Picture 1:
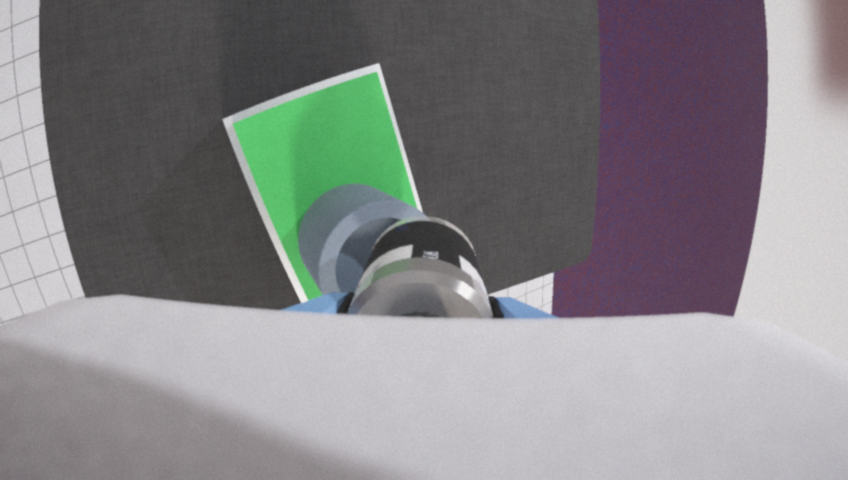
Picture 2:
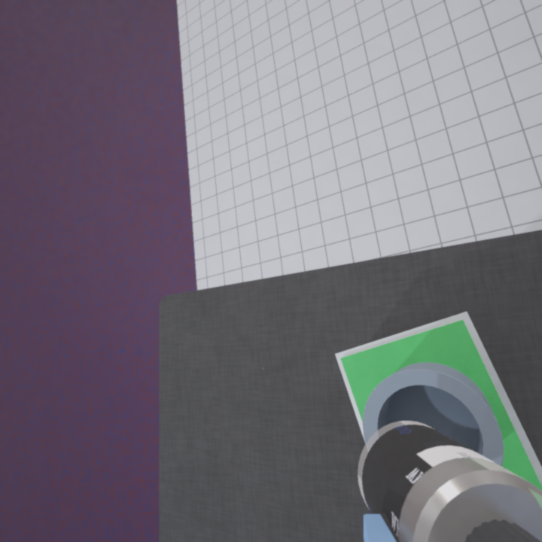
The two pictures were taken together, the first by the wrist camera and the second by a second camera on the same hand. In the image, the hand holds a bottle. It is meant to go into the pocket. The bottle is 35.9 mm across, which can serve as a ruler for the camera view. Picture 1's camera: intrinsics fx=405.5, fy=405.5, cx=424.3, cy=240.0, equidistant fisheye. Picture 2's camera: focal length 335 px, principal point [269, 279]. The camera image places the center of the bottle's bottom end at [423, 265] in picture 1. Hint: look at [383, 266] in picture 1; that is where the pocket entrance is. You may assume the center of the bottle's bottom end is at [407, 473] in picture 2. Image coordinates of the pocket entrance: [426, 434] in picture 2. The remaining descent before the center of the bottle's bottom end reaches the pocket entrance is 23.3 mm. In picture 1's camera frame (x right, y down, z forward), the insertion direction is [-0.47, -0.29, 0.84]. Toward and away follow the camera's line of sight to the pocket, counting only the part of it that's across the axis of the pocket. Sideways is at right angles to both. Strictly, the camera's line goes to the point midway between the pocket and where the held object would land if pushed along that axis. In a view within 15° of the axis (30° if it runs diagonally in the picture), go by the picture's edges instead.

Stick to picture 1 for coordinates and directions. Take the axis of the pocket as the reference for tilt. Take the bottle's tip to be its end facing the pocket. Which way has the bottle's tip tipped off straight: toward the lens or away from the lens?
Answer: Away from the lens, by 22°.

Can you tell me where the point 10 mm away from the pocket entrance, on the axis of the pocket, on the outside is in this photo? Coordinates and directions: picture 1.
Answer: [393, 275]

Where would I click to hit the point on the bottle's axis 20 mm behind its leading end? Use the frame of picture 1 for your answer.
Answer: [421, 291]

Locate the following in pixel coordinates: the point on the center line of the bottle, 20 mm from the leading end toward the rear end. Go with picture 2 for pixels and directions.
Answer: [435, 501]

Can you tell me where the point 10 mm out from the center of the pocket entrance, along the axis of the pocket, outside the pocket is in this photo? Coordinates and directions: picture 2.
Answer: [424, 441]

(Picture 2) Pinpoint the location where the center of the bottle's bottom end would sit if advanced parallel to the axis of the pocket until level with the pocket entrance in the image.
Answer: [414, 453]

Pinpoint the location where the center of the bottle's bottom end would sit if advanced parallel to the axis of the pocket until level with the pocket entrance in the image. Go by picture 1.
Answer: [395, 245]

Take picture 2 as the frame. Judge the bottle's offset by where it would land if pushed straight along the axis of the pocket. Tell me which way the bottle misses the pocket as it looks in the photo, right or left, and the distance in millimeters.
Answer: Left, 1.9 millimeters
